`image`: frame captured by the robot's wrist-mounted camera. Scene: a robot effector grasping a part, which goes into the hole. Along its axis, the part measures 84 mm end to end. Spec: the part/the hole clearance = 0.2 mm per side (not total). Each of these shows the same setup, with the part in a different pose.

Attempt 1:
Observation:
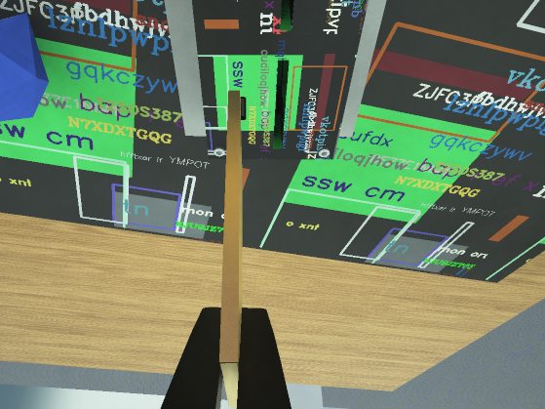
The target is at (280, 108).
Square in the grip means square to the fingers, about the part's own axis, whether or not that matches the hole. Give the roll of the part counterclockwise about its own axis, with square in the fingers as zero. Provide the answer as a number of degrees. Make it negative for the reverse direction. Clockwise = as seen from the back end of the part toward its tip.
0
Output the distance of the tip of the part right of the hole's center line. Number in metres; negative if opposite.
-0.017
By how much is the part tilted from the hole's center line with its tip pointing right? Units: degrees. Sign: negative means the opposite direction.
-1
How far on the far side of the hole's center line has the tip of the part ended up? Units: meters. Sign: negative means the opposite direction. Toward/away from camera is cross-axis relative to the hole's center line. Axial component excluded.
-0.008
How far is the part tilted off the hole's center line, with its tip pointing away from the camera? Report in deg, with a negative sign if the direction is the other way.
-3
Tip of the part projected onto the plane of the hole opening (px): (238, 95)
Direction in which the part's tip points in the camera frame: [0.00, -0.78, 0.62]

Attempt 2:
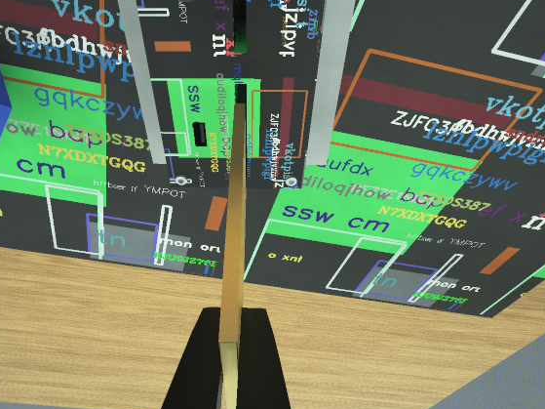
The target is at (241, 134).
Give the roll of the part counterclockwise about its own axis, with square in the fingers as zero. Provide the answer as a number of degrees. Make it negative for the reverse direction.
0
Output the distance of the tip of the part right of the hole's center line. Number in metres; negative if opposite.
0.000
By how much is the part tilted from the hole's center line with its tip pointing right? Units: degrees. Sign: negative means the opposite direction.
0
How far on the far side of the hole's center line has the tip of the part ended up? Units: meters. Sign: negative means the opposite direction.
0.000
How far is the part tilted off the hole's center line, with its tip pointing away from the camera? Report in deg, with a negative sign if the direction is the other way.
0
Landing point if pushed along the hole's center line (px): (241, 134)
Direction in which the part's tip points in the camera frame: [0.02, -0.70, 0.71]

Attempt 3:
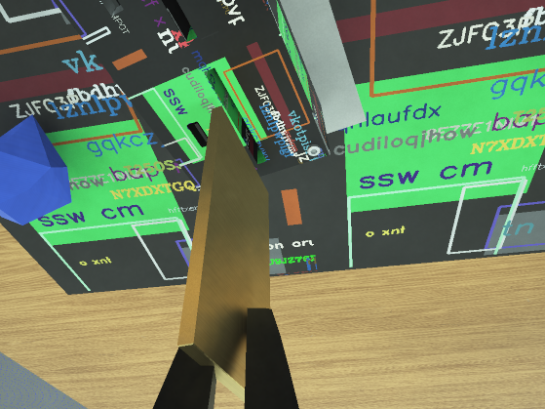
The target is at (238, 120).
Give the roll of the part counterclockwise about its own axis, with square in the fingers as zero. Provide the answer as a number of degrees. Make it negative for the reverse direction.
22
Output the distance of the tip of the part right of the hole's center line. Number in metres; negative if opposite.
0.002
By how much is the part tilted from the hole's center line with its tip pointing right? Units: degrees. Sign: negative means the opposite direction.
0
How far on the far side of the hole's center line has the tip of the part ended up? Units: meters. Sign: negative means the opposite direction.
0.010
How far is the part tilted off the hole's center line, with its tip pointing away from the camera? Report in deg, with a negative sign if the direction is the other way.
0
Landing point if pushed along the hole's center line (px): (243, 140)
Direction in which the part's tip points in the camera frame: [0.03, -0.70, 0.71]

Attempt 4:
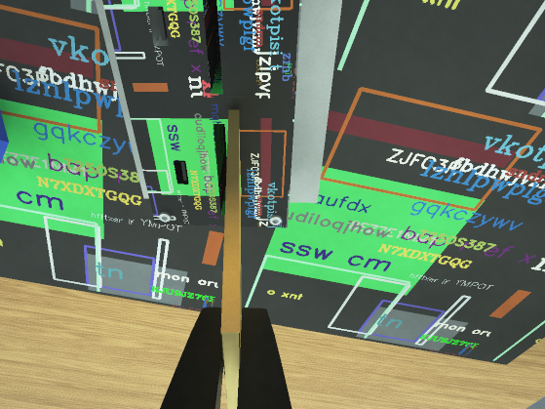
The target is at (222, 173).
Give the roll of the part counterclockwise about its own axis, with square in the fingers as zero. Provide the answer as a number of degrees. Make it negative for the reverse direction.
0
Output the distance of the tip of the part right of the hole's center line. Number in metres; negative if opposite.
0.004
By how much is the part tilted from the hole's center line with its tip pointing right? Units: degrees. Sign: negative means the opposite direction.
-4
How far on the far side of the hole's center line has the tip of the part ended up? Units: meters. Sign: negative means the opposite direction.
-0.008
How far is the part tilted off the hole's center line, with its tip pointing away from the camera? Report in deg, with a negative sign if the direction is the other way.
0
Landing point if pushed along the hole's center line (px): (235, 160)
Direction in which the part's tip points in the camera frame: [-0.01, -0.66, 0.75]

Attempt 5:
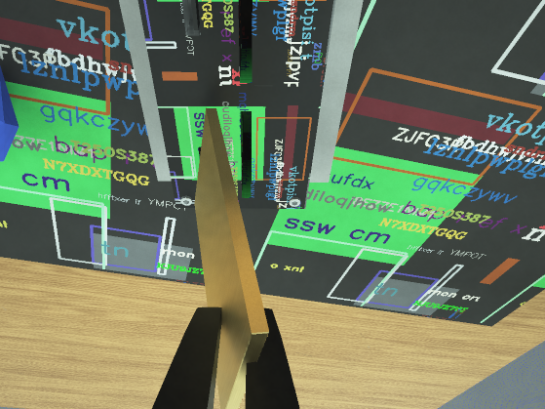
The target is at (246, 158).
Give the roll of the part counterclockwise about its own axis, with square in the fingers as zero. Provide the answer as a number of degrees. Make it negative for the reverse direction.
-10
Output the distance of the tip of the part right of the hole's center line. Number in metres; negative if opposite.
-0.017
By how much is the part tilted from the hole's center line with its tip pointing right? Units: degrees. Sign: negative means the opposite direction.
-11
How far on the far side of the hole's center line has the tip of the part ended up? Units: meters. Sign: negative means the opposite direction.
-0.005
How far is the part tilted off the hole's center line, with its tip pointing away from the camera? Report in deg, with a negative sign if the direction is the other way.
3
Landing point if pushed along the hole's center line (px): (206, 145)
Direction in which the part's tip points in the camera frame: [-0.17, -0.67, 0.72]

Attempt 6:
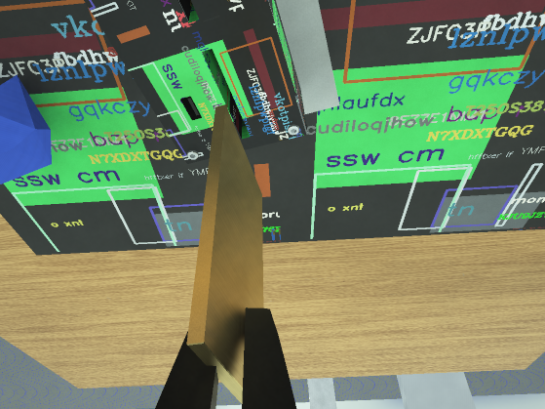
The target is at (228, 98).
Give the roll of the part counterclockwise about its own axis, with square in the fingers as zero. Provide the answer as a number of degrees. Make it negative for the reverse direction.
17
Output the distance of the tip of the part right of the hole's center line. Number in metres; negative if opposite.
0.006
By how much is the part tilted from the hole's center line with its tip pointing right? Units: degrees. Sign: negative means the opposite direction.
2
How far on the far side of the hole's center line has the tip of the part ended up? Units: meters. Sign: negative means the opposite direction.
0.005
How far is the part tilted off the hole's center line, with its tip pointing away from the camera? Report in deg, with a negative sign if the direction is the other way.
4
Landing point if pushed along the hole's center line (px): (241, 108)
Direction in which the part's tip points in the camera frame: [0.02, -0.70, 0.71]

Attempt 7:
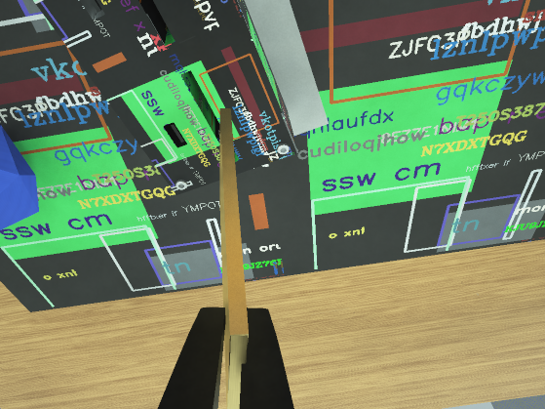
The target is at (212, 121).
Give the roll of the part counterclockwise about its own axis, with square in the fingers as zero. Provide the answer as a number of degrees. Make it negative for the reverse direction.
-3
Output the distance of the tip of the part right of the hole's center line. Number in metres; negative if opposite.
0.004
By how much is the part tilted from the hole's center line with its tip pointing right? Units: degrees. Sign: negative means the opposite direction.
0
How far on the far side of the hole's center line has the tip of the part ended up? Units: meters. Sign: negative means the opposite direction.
0.007
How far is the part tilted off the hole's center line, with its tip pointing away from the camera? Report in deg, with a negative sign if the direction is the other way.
0
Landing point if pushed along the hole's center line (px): (223, 134)
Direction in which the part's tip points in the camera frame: [-0.06, -0.67, 0.74]

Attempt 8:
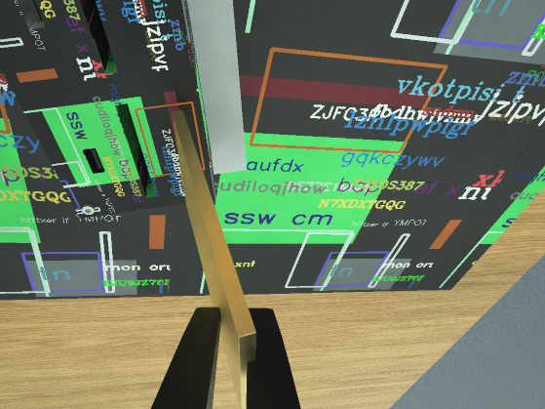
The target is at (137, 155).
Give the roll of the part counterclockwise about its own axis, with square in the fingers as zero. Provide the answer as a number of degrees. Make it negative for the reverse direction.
0
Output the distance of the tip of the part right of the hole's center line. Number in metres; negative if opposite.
0.018
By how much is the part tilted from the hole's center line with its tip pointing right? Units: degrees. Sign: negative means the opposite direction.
-9
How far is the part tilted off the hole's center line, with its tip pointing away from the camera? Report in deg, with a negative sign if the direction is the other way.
2
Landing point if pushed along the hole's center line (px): (184, 151)
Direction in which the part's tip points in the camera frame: [-0.28, -0.66, 0.70]
